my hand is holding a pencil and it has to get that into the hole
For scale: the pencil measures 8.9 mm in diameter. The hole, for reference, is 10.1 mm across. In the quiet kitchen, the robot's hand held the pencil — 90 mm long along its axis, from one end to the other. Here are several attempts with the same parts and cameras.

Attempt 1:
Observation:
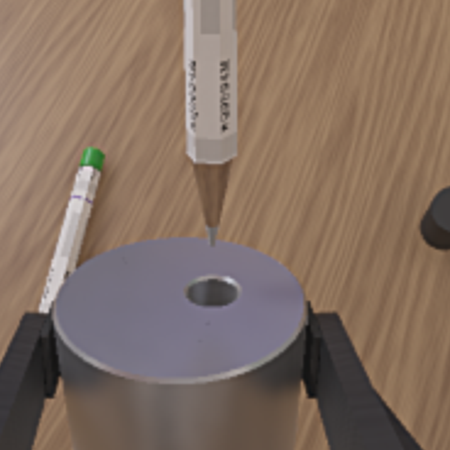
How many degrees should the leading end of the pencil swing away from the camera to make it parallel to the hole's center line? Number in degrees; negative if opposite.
0
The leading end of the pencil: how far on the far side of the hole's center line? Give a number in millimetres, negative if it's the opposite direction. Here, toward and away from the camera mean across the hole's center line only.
0.0
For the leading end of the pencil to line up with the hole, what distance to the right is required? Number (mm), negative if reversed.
0.0

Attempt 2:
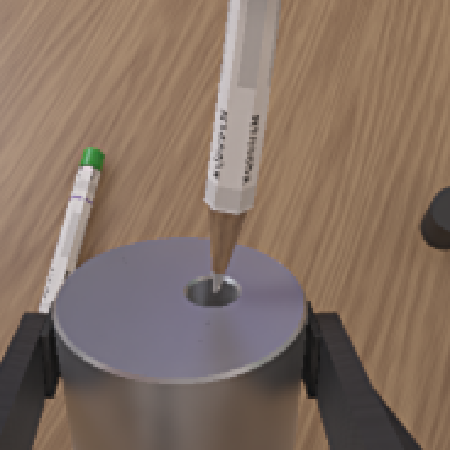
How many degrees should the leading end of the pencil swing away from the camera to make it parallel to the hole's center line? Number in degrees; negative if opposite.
+4
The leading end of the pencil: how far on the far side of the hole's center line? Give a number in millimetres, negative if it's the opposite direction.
-1.9
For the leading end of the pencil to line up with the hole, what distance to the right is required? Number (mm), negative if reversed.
-0.6

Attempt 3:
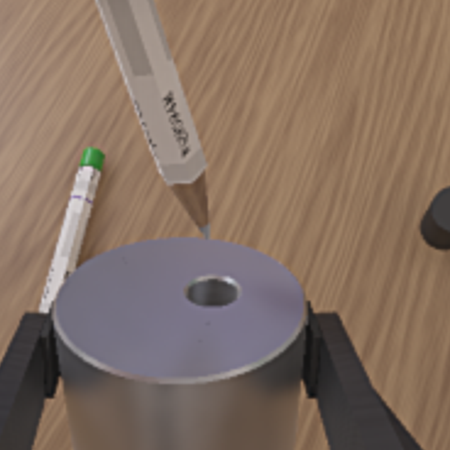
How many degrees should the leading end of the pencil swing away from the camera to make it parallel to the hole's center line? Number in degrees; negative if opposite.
-17
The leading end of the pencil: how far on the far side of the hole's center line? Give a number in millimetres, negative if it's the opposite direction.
+2.2
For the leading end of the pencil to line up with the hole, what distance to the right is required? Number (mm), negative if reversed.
+0.7

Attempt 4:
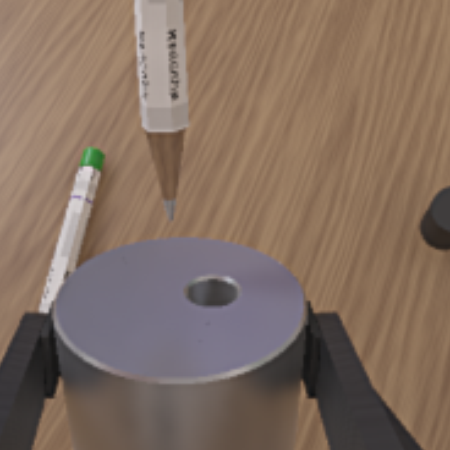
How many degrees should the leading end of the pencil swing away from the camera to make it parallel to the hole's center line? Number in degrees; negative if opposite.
+5
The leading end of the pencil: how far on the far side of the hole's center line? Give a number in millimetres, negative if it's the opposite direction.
+3.9
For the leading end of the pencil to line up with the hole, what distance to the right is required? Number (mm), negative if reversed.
+7.7

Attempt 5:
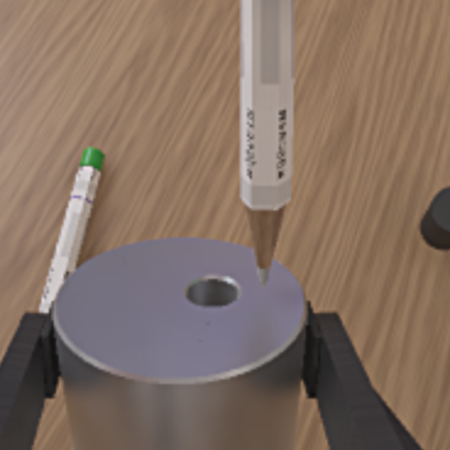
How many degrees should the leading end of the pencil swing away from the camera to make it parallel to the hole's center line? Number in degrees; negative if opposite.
0
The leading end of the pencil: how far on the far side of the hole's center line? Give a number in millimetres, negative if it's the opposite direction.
-2.0
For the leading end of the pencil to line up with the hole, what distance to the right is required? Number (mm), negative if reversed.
-9.7

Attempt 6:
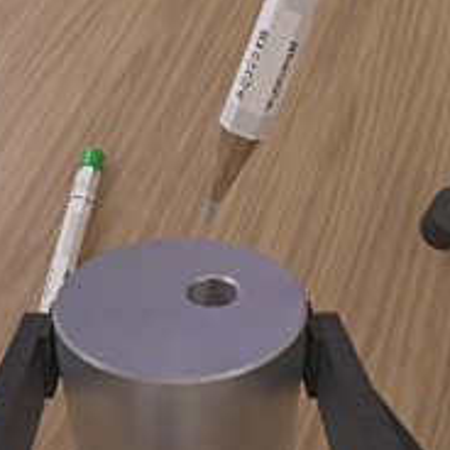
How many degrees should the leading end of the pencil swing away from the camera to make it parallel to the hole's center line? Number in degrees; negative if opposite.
+4
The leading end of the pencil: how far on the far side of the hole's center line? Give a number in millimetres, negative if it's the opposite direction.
-0.4
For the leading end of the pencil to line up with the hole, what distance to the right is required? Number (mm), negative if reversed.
+1.4

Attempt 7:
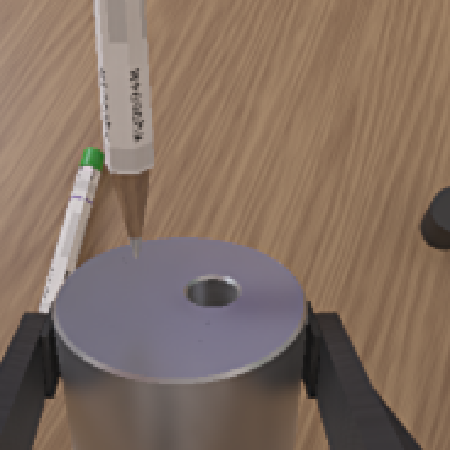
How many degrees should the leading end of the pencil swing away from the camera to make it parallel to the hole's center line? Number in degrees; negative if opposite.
+1
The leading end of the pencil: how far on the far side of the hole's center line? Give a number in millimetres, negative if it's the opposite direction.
-2.1
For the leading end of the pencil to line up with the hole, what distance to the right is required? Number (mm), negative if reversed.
+14.0

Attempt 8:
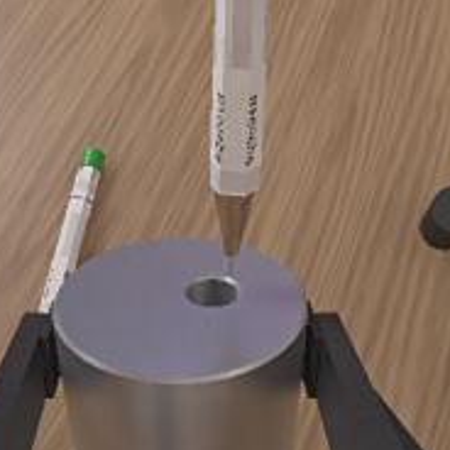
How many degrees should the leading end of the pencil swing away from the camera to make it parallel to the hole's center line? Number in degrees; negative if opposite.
0
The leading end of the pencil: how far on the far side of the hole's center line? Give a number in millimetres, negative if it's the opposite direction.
-1.7
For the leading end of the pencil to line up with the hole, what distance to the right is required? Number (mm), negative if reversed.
-3.3
